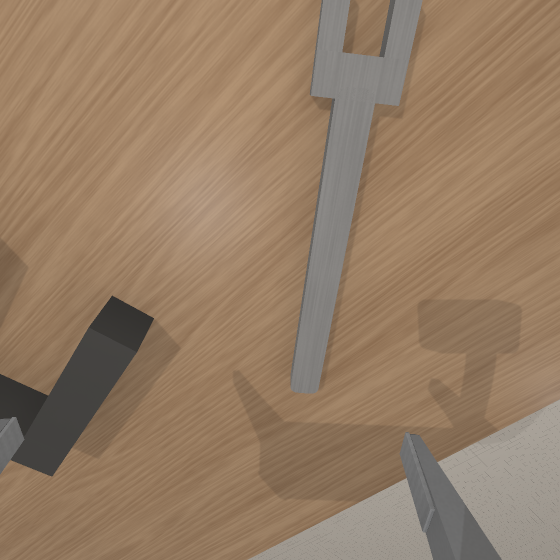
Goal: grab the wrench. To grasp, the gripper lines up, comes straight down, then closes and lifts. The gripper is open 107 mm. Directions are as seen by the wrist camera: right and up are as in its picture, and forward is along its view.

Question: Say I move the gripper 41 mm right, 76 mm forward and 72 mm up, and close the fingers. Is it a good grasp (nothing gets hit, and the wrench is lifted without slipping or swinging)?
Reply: Yes.
